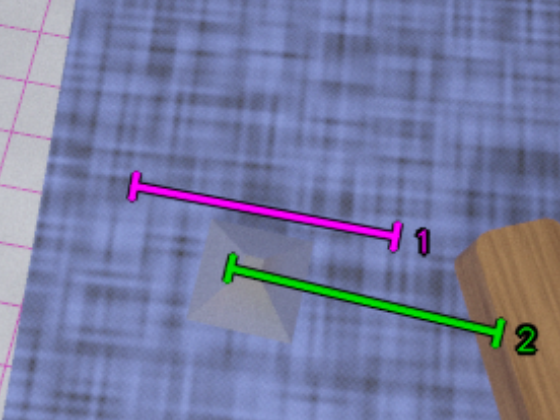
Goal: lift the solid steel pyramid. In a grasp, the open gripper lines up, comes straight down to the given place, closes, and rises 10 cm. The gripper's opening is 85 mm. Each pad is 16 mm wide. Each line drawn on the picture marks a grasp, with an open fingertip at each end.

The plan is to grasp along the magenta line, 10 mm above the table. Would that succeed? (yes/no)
no
